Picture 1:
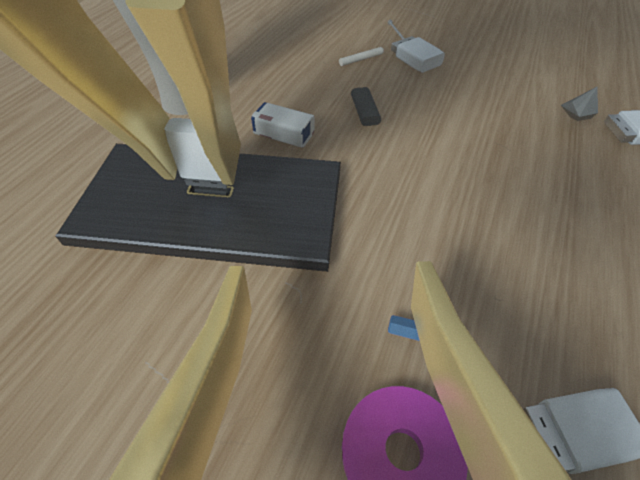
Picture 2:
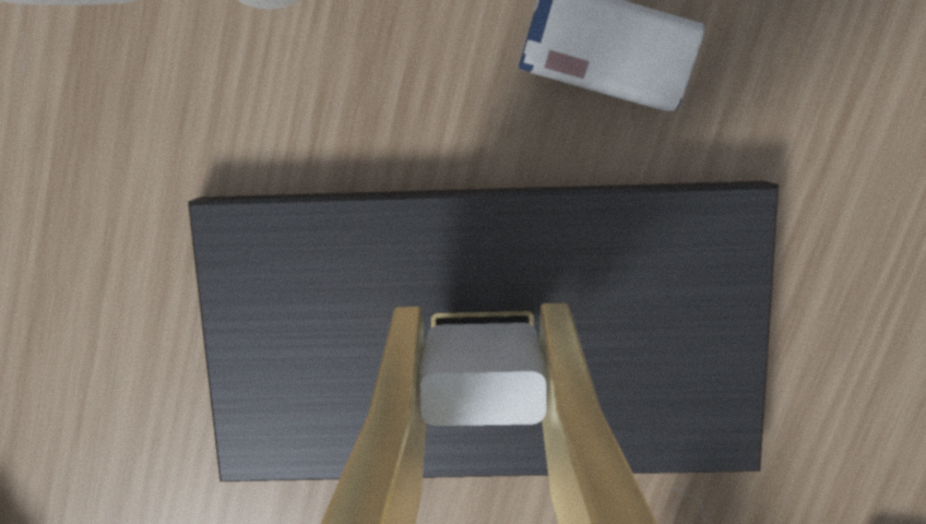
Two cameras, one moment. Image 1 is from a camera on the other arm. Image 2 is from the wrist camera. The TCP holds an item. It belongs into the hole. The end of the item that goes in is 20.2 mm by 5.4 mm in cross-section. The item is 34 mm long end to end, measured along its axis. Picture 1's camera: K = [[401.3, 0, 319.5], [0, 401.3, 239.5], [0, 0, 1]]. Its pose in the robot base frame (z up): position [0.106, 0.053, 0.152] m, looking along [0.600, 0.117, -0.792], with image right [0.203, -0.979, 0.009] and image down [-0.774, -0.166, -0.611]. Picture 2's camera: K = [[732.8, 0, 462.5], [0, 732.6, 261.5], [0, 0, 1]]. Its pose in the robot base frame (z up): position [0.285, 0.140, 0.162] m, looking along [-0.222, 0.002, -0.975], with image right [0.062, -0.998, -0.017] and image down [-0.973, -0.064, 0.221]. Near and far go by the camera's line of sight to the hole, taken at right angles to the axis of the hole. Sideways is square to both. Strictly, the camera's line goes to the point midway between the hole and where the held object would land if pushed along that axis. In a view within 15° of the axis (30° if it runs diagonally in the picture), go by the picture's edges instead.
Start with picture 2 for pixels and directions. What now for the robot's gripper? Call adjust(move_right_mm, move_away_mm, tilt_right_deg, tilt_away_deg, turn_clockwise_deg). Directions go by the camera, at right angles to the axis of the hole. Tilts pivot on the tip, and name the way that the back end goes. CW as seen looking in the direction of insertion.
adjust(0.1, 0.0, 0, 0, 0)
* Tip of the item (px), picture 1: (208, 183)
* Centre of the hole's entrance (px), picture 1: (210, 190)
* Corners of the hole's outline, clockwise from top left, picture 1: (191, 184), (231, 187), (229, 196), (188, 192)
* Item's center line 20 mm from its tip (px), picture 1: (198, 151)
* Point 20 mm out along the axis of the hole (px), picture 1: (201, 159)
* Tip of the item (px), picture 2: (482, 335)
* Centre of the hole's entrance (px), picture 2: (482, 328)
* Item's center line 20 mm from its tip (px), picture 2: (482, 369)
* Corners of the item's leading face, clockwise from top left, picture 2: (434, 324), (529, 322), (529, 346), (435, 348)
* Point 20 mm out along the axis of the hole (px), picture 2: (483, 360)
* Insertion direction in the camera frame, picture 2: [0.02, -0.22, 0.98]
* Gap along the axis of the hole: 4.7 mm
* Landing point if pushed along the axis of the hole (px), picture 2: (481, 328)
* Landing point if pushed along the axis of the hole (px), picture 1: (210, 190)
